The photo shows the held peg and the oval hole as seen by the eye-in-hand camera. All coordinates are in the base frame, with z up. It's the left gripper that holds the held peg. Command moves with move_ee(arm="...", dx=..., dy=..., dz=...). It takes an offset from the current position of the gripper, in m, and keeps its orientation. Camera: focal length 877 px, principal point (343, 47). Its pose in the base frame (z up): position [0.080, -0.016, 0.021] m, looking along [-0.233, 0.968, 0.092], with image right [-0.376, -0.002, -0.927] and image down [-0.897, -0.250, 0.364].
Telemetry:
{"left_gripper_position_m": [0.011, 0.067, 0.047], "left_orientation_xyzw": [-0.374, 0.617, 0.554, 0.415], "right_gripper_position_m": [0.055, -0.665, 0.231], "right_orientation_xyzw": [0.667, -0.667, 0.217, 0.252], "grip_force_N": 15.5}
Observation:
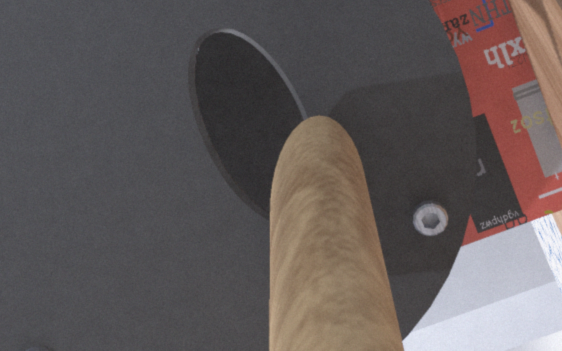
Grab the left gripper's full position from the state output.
[0.011, 0.067, 0.047]
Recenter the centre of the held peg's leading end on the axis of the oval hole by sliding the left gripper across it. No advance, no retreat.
move_ee(arm="left", dx=0.017, dy=0.000, dz=0.006)
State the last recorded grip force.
15.5 N
